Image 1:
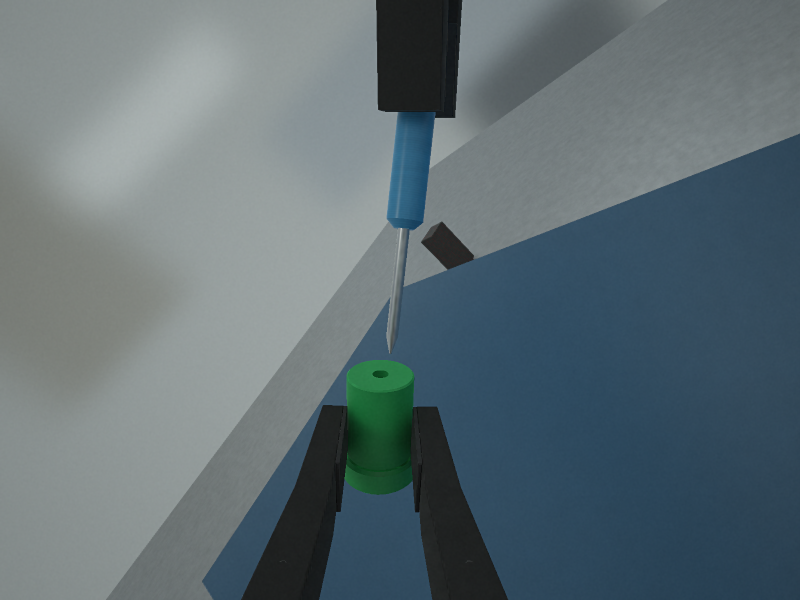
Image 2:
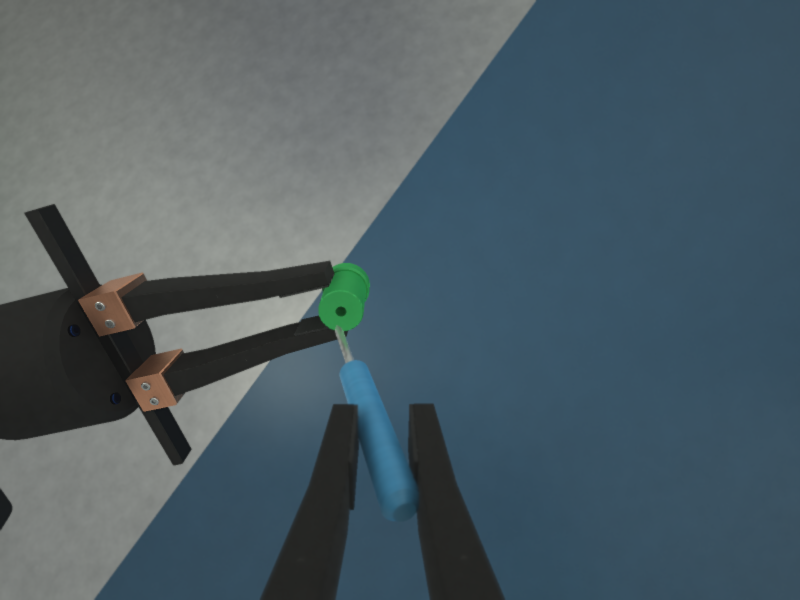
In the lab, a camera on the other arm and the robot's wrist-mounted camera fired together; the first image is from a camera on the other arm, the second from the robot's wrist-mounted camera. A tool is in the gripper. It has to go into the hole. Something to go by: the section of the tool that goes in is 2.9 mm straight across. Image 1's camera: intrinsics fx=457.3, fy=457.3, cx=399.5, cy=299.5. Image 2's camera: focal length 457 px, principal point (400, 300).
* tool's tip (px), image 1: (390, 354)
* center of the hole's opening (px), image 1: (380, 374)
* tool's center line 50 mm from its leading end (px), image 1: (412, 150)
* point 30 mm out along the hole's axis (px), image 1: (382, 260)
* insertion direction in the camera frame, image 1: [-0.03, 0.95, 0.32]
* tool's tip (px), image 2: (336, 325)
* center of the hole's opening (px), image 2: (340, 311)
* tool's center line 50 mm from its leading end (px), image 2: (365, 405)
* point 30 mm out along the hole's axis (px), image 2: (332, 349)
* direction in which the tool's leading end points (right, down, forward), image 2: [-0.28, -0.40, 0.87]
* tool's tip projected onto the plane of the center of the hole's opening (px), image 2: (338, 318)
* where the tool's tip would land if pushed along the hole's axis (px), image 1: (389, 377)

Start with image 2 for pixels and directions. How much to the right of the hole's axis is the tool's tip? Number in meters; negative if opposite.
-0.0004

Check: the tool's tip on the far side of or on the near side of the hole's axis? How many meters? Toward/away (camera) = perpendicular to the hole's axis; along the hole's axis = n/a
far side, 0.0029 m

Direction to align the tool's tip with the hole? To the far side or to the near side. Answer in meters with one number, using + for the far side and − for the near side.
-0.0029

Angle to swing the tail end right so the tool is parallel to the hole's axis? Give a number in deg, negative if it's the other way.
-15
